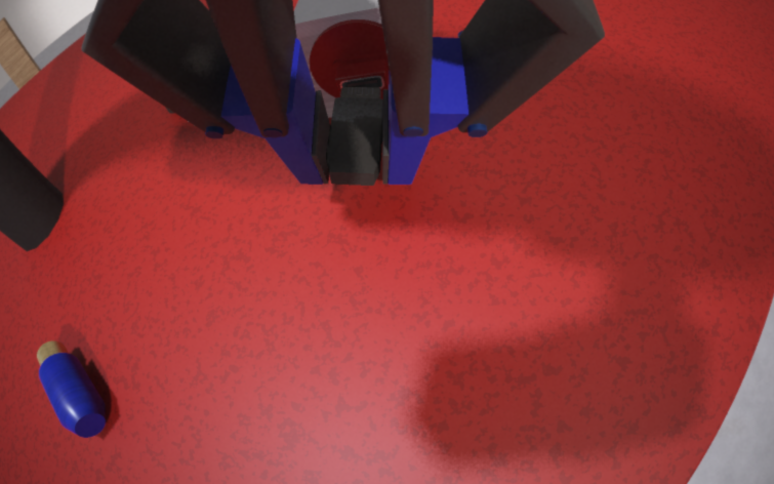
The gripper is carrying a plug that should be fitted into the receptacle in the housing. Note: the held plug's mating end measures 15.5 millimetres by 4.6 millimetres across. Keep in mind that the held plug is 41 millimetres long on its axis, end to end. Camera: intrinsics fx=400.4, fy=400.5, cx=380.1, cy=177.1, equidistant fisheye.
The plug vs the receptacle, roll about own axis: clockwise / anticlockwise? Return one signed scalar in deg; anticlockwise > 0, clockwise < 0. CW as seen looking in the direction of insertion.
-11

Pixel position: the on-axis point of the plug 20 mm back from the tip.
[357, 130]

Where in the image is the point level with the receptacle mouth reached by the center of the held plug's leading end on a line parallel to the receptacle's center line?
[361, 84]

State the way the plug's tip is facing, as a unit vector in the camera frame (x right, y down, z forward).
[0.05, -0.85, 0.53]

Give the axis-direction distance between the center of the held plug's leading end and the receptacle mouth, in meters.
0.0043

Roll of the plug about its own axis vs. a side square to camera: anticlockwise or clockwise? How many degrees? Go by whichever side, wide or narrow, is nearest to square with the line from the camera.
7 degrees anticlockwise

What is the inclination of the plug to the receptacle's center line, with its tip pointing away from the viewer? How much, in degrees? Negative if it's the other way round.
-7

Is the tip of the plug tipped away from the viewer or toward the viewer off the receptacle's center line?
toward

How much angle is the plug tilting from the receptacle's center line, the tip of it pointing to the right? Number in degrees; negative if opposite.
1
